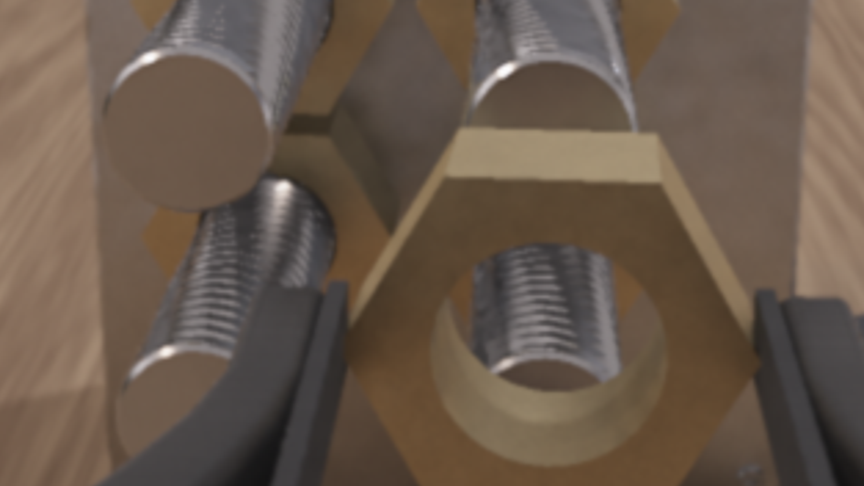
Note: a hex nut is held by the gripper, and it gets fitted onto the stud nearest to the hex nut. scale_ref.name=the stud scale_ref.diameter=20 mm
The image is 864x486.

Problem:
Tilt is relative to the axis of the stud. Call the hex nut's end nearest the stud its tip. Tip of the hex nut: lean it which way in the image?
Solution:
Left

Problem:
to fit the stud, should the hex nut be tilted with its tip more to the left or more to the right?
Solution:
left

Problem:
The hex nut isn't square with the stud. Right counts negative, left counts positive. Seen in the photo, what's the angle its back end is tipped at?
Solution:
2°

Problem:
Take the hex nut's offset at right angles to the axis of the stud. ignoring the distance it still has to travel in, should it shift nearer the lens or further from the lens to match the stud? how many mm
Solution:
nearer the lens, 5.7 mm

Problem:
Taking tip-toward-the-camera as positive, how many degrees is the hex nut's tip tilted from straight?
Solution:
-4 degrees

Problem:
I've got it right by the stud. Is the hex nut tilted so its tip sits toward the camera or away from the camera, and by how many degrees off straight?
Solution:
Tip away from the camera, 4°
